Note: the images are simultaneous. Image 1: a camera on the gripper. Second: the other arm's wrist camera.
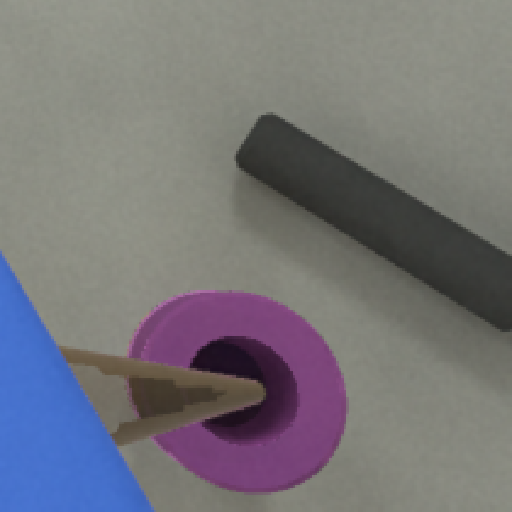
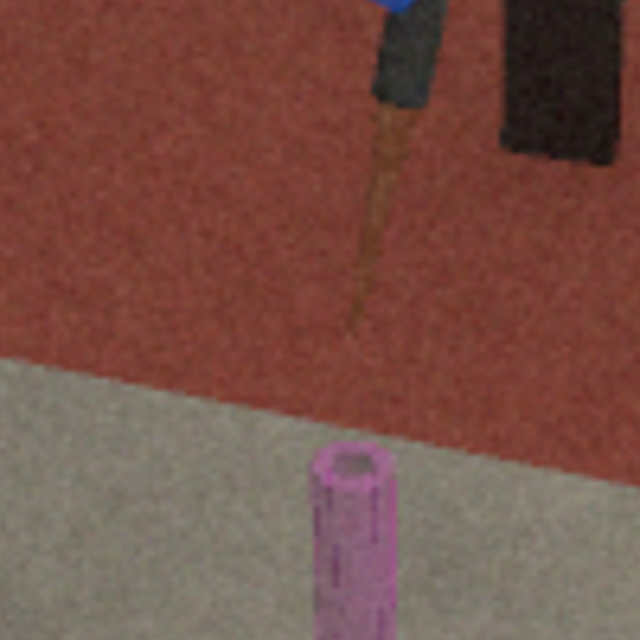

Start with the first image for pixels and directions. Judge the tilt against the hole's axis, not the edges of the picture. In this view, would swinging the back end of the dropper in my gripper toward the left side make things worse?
Yes

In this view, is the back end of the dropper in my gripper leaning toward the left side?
Yes

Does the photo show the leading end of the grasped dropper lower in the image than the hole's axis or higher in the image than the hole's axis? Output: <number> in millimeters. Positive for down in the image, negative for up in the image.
-0.3

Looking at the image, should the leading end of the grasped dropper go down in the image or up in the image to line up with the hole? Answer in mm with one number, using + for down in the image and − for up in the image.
0.3
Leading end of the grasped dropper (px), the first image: (253,391)
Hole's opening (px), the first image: (241,390)
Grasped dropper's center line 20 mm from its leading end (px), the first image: (119,399)
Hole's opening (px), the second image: (352,463)
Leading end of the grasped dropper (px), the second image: (351,342)
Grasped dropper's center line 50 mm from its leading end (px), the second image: (415,15)
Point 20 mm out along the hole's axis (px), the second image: (348,355)
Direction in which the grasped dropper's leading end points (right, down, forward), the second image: [-0.19, 0.95, 0.24]
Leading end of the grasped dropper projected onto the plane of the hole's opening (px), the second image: (355,463)
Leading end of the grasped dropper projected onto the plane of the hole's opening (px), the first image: (236,386)
